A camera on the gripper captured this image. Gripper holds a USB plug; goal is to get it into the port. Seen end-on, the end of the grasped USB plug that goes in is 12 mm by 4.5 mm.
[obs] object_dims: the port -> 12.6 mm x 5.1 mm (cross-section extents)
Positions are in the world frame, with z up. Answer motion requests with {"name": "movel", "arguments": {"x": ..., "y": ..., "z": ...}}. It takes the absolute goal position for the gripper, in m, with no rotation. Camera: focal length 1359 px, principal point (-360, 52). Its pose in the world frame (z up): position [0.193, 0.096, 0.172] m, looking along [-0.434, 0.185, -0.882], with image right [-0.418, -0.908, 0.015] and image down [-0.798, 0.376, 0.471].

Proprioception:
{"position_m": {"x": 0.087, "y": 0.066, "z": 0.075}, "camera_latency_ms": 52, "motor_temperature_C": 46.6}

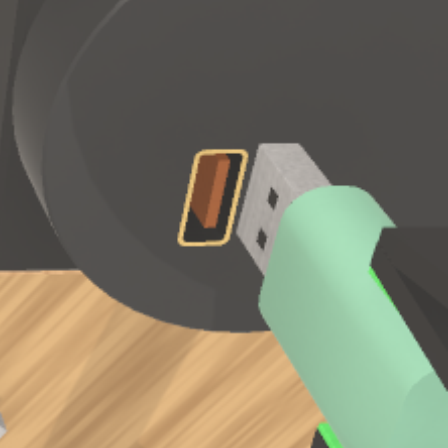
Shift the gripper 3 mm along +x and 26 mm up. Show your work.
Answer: Now at {"x": 0.087, "y": 0.066, "z": 0.075}
Move by {"x": 0.003, "y": 0.000, "z": 0.026}
x: 0.087 + 0.003 = 0.090
y: 0.066 + 0.000 = 0.066
z: 0.075 + 0.026 = 0.101
So: {"name": "movel", "arguments": {"x": 0.090, "y": 0.066, "z": 0.101}}

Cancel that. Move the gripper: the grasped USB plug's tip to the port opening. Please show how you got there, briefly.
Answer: Now at {"x": 0.087, "y": 0.066, "z": 0.075}
Move by {"x": -0.007, "y": 0.004, "z": -0.009}
x: 0.087 - 0.007 = 0.080
y: 0.066 + 0.004 = 0.070
z: 0.075 - 0.009 = 0.066
So: {"name": "movel", "arguments": {"x": 0.080, "y": 0.070, "z": 0.066}}
